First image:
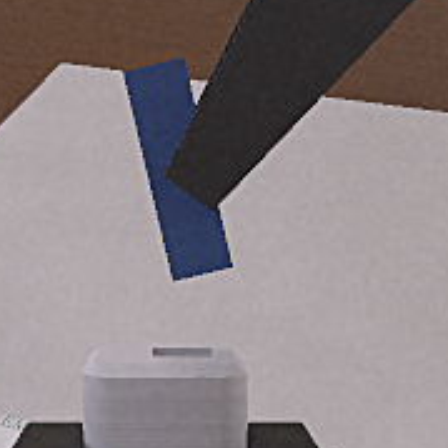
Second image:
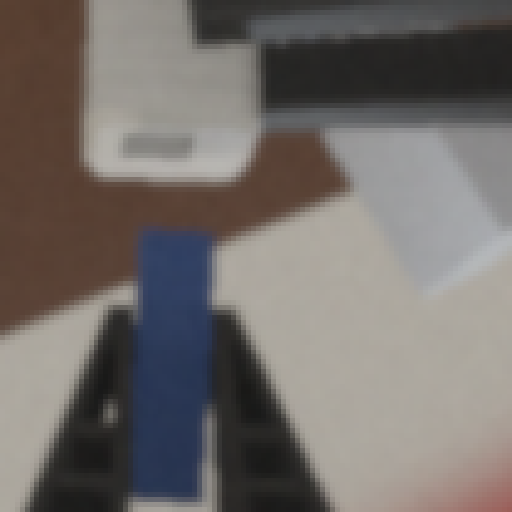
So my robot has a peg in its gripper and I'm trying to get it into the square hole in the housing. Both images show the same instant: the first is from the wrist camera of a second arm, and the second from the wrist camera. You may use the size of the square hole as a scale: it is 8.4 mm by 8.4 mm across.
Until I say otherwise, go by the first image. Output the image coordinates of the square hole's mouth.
(183, 352)
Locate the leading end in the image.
(201, 273)
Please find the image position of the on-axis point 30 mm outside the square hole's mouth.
(183, 133)
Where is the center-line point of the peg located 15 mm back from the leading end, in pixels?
(176, 164)
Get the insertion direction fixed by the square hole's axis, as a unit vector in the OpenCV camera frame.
[0.00, 0.99, 0.13]
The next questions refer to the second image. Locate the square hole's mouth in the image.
(156, 146)
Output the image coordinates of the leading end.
(176, 233)
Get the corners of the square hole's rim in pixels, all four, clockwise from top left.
(122, 133), (194, 135), (188, 159), (120, 157)
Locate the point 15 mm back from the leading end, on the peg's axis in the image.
(169, 370)
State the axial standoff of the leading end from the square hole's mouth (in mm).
11
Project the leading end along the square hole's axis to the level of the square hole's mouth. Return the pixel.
(176, 140)
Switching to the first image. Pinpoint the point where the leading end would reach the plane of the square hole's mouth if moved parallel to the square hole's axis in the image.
(201, 354)
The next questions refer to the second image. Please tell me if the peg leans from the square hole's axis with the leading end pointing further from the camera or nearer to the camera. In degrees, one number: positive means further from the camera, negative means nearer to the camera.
-13.3
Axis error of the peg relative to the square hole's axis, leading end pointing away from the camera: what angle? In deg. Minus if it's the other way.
-13.3
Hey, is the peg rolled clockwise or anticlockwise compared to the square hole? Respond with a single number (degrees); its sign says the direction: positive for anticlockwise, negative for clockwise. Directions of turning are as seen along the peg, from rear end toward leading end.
0.4
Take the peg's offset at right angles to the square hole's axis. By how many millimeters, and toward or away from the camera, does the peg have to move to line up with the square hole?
2 mm away from the camera.
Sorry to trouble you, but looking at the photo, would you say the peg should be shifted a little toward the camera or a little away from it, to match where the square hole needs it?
away
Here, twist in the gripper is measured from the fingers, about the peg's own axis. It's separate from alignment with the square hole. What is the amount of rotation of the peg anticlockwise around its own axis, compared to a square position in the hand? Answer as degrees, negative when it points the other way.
-1.5
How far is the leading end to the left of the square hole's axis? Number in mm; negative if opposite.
-2
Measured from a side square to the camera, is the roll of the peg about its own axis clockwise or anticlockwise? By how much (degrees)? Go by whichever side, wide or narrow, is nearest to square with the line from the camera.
Hard to tell from this view: probably between 31.0° clockwise and 2.0° anticlockwise. A closer look or another angle would help.
